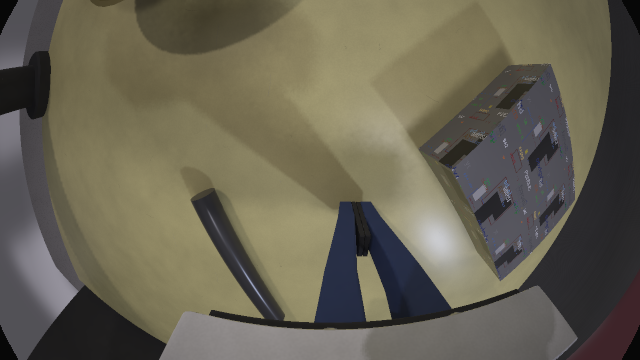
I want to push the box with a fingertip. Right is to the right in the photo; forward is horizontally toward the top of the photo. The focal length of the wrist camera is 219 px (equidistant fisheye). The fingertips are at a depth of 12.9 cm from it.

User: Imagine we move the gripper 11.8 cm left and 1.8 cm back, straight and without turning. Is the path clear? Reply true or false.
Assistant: false

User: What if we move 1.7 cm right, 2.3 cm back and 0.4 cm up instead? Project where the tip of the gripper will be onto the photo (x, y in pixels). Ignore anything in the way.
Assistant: (379, 245)

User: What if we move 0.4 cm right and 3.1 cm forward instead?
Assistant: (365, 160)

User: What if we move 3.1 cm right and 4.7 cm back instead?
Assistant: (390, 266)
